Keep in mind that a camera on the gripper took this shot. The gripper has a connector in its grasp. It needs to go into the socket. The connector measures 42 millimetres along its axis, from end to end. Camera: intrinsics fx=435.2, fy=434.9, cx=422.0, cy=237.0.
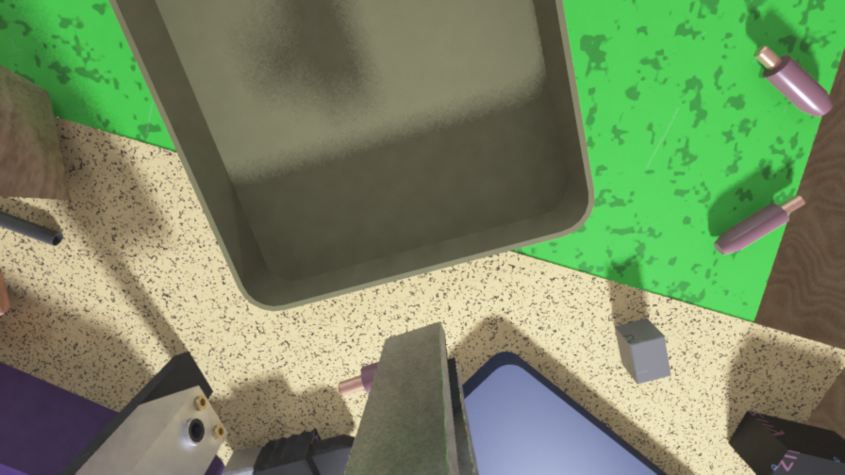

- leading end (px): (340, 389)
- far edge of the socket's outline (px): (201, 428)
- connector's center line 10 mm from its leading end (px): (364, 381)
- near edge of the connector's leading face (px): (338, 389)
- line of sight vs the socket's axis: 52 degrees
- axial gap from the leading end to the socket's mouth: 64.6 mm
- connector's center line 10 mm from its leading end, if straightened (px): (364, 381)
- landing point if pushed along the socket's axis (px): (193, 436)
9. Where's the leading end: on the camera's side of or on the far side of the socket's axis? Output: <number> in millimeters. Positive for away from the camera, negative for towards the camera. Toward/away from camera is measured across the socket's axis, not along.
-2.6
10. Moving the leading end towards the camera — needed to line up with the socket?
no
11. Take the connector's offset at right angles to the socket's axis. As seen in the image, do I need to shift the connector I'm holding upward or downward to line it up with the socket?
upward
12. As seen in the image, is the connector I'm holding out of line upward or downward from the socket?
downward
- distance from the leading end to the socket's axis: 3.0 mm
